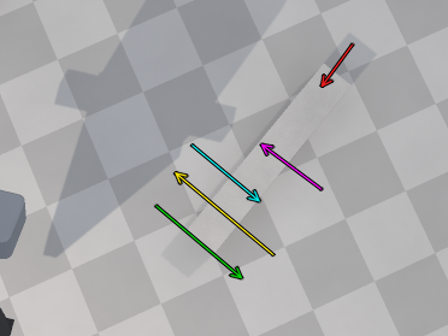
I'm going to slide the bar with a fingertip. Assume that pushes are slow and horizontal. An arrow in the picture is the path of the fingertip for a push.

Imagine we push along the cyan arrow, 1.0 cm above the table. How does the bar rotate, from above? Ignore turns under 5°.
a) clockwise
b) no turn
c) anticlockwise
c
